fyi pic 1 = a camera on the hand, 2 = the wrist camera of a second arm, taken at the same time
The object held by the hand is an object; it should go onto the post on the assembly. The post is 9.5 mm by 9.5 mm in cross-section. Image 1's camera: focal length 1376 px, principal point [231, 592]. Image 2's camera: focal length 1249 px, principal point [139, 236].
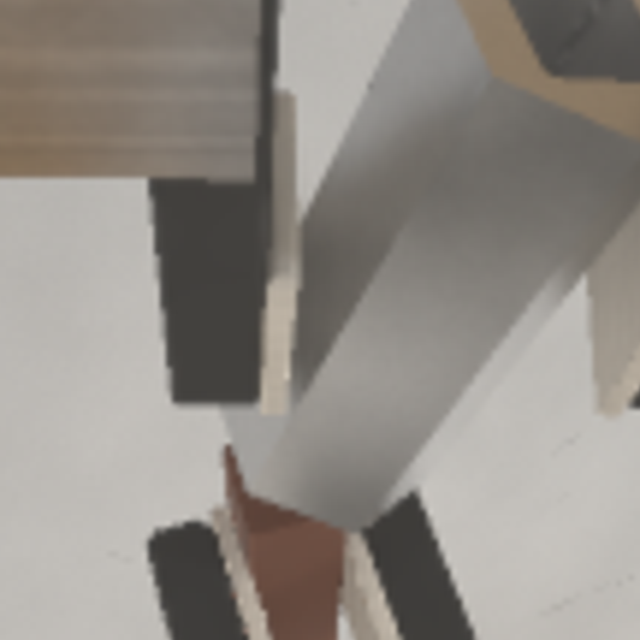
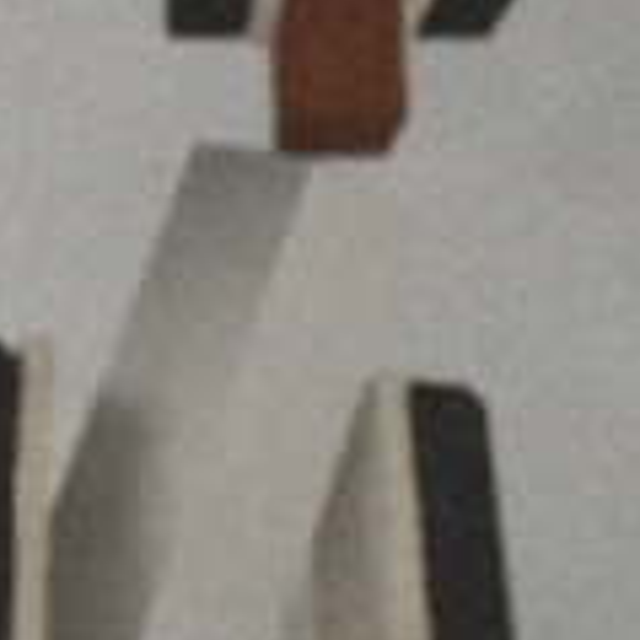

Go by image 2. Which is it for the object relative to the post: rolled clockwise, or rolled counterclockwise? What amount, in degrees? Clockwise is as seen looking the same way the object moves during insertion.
0.2° clockwise
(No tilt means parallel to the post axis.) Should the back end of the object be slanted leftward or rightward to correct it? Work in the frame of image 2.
It should be slanted rightward.
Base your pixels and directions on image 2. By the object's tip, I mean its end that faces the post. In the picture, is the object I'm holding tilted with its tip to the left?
No
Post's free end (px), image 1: [285, 477]
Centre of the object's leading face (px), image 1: [321, 438]
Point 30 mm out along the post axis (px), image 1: [284, 276]
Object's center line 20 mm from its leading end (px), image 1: [416, 287]
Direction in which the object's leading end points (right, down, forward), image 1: [-0.30, 0.47, 0.83]
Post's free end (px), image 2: [338, 137]
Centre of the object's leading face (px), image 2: [297, 198]
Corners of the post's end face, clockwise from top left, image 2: [284, 114], [411, 114], [387, 158], [271, 158]
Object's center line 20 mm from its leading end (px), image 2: [209, 441]
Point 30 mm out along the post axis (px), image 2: [357, 529]
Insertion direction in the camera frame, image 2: [0.00, -0.96, 0.29]
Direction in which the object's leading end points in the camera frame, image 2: [0.36, -0.90, 0.25]
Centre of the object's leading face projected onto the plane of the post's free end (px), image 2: [295, 138]
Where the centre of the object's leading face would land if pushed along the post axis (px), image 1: [319, 465]
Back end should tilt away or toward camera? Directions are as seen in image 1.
toward
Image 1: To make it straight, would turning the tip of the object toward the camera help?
No
